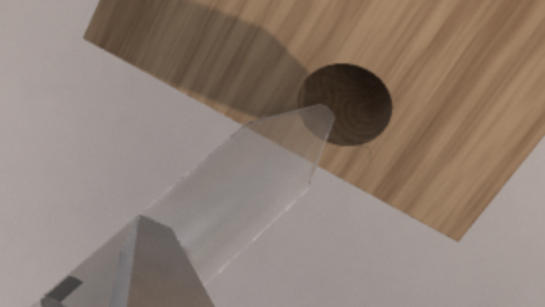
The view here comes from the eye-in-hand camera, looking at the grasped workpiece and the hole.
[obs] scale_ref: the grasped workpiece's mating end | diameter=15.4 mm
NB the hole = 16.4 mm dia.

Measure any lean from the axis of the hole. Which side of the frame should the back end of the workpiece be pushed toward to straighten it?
Right
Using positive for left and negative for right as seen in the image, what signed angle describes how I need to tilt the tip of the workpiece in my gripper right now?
25°
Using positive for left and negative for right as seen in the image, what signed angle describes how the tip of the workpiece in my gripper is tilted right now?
-25°
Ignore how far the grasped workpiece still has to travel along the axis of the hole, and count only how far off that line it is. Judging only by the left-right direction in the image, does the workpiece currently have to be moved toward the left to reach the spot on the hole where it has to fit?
No
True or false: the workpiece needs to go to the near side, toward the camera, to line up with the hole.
True
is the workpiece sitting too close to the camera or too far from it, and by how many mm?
too far from the camera, 1.3 mm
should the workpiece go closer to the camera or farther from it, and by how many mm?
closer to the camera, 1.3 mm
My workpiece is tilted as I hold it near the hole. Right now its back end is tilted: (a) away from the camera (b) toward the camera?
a
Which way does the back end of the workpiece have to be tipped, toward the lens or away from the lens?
Toward the lens
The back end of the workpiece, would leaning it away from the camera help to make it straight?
No
